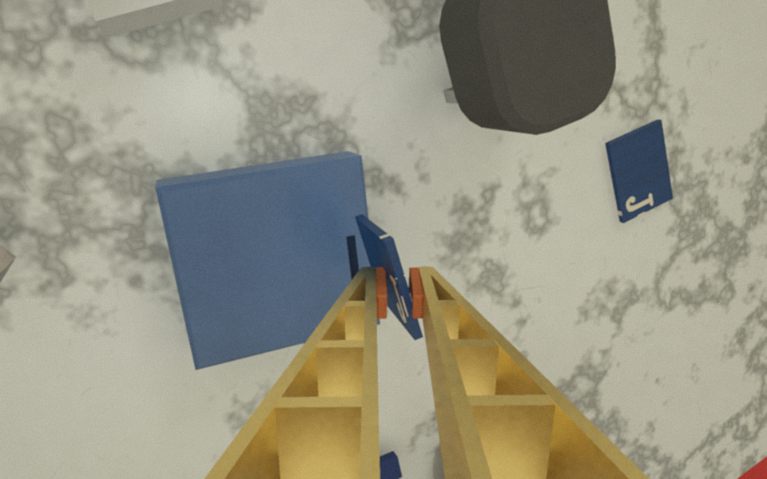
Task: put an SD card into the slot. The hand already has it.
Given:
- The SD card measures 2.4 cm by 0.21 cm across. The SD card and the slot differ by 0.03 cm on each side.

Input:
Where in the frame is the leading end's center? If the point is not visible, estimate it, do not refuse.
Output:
(371, 256)

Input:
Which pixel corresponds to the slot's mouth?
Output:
(355, 275)

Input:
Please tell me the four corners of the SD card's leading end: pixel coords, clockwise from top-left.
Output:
(354, 216), (362, 213), (387, 294), (380, 297)

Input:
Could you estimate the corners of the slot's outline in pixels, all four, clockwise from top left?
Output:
(346, 236), (355, 234), (364, 312), (355, 314)

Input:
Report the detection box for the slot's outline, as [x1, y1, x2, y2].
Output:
[346, 234, 364, 314]

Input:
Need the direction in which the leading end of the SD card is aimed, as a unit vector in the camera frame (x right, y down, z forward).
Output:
[-0.24, -0.20, 0.95]

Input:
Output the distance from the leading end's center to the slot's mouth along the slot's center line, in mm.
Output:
12.7

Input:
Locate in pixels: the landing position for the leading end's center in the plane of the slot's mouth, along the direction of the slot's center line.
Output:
(357, 244)

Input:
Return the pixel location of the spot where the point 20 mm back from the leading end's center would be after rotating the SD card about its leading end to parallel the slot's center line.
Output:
(398, 279)

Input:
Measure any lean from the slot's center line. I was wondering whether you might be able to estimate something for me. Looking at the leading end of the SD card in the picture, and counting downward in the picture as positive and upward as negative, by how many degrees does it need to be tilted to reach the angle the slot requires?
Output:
-3°

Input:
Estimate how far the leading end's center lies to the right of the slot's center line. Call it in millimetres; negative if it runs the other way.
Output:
0.7

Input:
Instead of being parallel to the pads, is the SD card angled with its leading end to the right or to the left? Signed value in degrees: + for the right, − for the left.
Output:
-13

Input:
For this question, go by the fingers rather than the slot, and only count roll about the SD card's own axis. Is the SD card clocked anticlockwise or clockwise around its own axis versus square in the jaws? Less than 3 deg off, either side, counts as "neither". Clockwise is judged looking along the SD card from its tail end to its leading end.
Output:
Anticlockwise

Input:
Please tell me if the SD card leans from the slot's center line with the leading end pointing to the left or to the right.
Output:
Right

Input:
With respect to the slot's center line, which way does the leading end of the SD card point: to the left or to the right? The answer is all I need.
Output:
Right

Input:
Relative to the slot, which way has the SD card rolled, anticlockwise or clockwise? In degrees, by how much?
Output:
10 deg anticlockwise

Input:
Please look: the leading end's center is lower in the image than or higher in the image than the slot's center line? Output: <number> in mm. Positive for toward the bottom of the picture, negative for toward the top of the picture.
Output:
-9.4

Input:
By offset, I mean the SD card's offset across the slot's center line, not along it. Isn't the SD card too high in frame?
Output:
Yes

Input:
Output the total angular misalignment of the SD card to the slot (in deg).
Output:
6
